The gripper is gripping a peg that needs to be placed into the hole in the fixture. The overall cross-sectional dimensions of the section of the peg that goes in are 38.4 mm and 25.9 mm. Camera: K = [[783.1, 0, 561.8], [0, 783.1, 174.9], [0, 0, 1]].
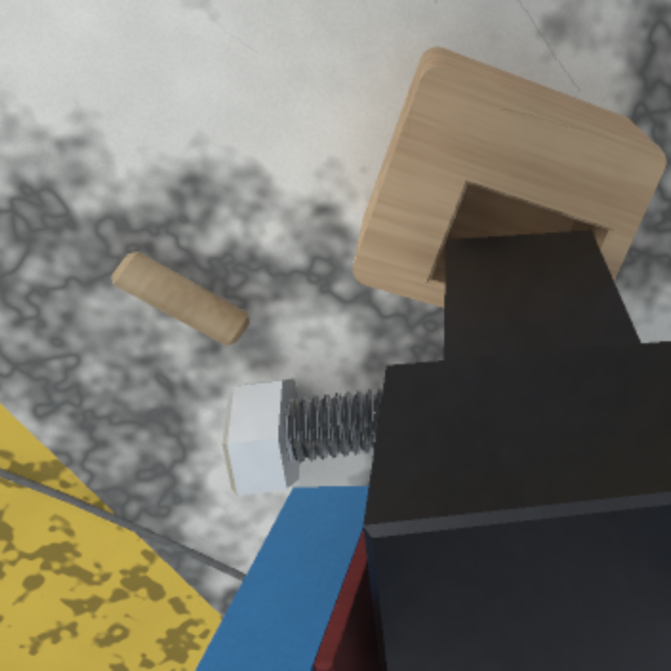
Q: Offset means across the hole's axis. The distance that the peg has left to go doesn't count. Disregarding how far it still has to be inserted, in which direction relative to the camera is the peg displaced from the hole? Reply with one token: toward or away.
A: away
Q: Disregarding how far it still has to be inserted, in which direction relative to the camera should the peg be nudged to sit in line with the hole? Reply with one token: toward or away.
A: toward
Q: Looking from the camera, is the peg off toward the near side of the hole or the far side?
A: Far side
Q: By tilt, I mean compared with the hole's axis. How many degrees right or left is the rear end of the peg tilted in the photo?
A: 2° left.
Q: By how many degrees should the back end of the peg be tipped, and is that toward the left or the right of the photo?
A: 2°, toward the right.
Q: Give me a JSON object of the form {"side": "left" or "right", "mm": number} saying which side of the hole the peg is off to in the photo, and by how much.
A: {"side": "left", "mm": 1.7}
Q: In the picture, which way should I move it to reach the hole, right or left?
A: right
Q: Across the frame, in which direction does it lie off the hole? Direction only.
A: left
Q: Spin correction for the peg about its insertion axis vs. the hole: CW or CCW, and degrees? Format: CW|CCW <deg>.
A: CW 24
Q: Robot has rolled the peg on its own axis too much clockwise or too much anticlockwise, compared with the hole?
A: anticlockwise
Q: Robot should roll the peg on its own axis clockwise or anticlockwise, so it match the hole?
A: clockwise
